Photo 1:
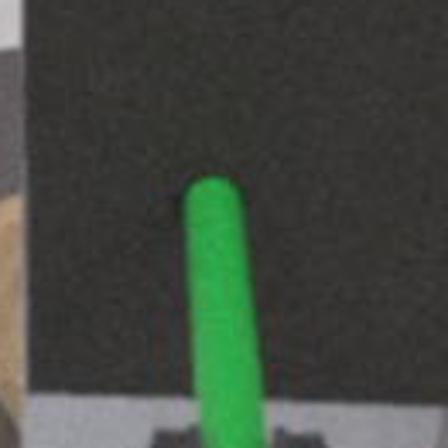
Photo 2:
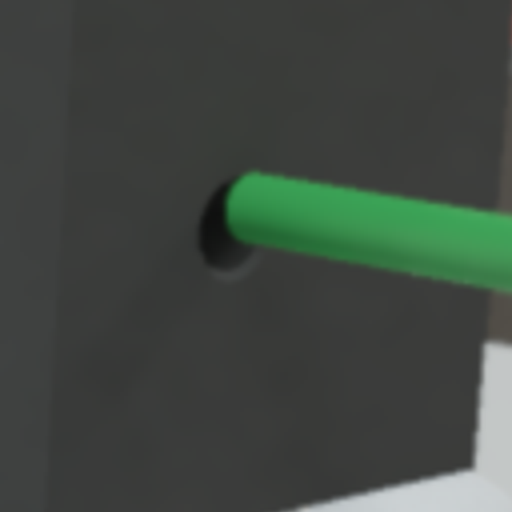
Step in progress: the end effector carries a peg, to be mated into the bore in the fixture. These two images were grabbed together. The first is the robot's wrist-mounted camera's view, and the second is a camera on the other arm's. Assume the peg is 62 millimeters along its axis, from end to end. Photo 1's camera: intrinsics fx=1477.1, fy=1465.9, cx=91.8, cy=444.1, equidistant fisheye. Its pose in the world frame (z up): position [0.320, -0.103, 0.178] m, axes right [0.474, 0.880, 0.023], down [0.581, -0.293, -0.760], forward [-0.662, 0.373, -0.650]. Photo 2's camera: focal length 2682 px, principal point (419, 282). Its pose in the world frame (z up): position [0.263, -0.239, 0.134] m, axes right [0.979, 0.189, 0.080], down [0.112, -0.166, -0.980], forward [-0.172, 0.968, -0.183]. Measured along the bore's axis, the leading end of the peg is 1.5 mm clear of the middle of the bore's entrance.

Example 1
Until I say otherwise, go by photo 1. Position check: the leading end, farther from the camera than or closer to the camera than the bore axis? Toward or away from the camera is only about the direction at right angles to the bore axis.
closer
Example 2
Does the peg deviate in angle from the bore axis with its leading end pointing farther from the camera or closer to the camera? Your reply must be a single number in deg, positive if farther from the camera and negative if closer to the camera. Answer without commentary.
+2
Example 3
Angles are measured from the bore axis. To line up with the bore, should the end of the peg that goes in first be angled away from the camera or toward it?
toward
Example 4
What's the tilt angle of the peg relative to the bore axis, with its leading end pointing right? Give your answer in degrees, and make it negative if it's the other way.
0
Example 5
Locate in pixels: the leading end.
(212, 202)
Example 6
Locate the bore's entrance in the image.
(209, 211)
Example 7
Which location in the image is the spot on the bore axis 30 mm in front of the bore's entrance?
(224, 385)
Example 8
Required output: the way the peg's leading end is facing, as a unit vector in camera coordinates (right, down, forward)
[0.03, -0.62, 0.78]
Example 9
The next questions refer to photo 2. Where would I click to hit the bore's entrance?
(235, 228)
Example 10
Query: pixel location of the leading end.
(251, 207)
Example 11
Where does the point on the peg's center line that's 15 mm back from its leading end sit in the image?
(388, 232)
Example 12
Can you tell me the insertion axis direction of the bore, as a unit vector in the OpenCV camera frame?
[-0.76, -0.18, 0.62]
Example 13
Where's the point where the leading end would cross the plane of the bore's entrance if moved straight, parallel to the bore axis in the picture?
(238, 205)
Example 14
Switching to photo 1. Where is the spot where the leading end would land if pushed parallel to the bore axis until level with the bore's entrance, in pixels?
(211, 194)
